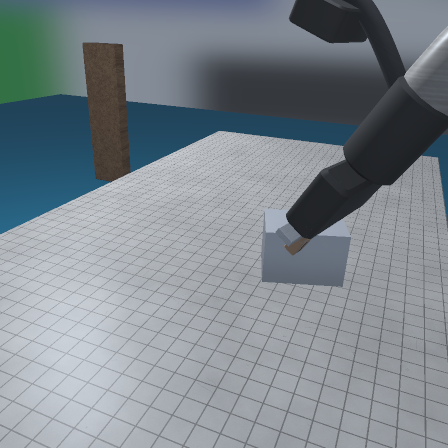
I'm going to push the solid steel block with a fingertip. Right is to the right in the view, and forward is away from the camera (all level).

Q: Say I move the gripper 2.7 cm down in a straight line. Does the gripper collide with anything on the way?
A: No.
